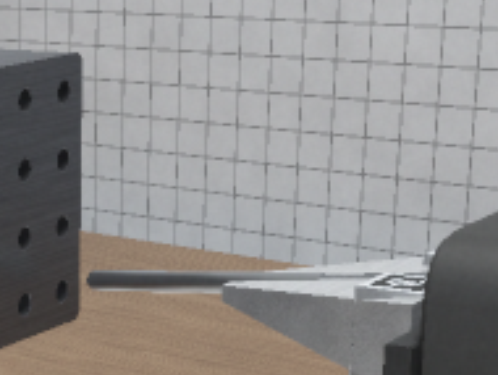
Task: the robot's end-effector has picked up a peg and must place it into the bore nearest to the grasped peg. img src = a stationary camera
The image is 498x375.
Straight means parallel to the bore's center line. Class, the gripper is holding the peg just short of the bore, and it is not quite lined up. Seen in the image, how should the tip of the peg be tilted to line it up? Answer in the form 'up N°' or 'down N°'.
up 6°
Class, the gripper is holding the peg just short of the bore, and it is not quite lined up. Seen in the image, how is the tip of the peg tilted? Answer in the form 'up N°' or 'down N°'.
down 6°
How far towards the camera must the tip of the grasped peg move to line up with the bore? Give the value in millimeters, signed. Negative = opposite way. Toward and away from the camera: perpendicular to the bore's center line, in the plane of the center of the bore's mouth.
-1.0
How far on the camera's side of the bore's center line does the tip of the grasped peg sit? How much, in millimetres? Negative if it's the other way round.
1.0
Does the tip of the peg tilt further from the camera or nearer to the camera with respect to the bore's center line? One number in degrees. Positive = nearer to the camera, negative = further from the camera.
-8
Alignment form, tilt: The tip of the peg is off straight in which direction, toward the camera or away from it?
The tip is off straight by 8° away from the camera.
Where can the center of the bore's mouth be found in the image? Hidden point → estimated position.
(62, 291)
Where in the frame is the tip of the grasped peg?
(89, 280)
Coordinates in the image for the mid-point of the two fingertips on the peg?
(234, 286)
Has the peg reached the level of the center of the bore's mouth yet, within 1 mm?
No
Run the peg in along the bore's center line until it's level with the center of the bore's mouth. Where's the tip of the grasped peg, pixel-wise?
(62, 276)
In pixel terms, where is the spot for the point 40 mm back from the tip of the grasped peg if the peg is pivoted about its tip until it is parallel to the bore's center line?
(219, 298)
